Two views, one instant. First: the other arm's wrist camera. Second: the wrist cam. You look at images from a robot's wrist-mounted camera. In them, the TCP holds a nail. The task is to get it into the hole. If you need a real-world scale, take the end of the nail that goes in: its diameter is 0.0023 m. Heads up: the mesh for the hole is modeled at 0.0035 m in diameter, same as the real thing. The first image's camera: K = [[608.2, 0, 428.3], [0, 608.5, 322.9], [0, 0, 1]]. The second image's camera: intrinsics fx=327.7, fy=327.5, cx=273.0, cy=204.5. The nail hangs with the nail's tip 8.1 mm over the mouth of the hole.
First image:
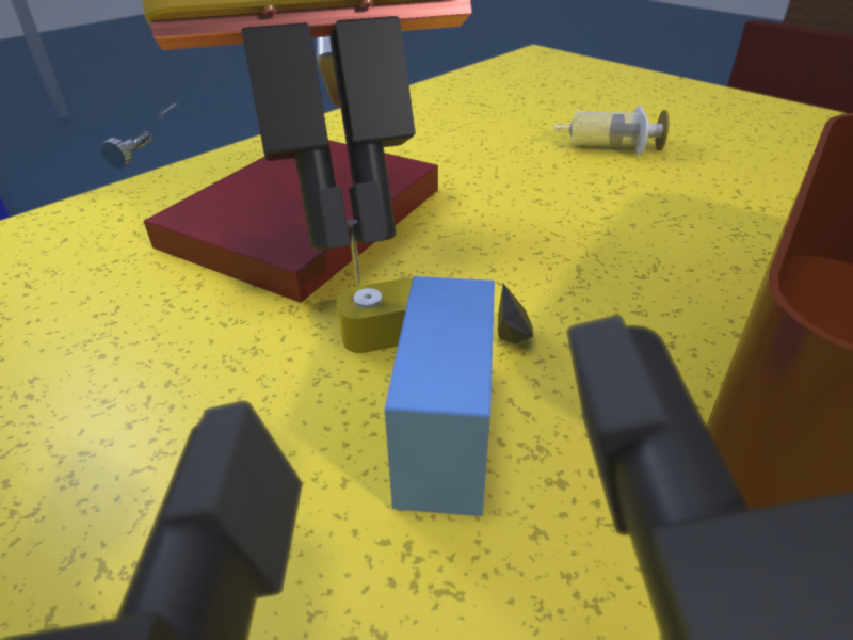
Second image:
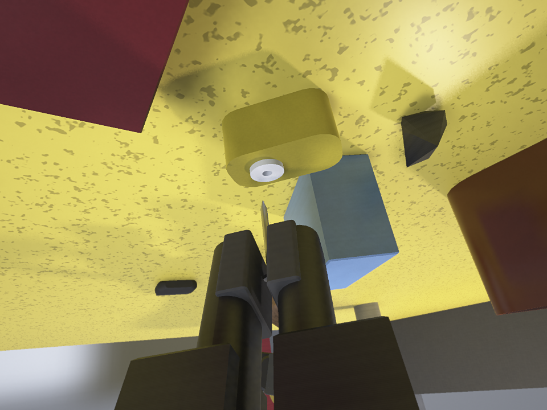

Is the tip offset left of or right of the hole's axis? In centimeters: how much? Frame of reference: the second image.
0.30 cm left
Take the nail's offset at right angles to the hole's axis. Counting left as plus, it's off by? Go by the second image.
3.0 mm
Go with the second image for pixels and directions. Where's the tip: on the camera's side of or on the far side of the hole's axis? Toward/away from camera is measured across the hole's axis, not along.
Far side
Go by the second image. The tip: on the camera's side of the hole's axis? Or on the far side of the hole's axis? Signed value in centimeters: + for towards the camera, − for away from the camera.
-0.41
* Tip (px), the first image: (358, 286)
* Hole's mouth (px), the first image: (367, 296)
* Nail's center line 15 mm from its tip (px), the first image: (354, 253)
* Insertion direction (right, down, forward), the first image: [0.01, 0.78, 0.62]
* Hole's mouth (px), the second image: (267, 173)
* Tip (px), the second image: (262, 200)
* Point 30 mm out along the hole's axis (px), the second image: (280, 256)
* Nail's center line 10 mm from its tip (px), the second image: (265, 225)
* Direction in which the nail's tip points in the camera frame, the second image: [-0.11, -0.84, 0.53]
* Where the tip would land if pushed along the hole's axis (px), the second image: (259, 180)
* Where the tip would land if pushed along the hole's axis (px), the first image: (360, 302)
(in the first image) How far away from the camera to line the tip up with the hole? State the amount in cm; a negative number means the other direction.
0.39
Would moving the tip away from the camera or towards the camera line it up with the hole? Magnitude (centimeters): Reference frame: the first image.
0.39 cm away
